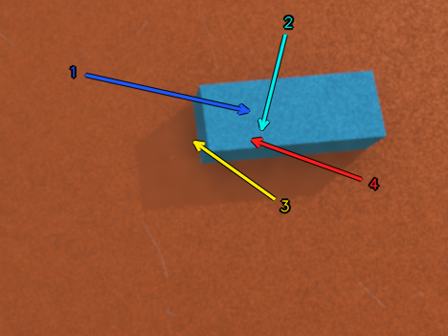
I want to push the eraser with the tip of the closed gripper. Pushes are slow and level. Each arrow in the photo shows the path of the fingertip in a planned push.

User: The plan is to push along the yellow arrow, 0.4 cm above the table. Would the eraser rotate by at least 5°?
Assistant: Yes
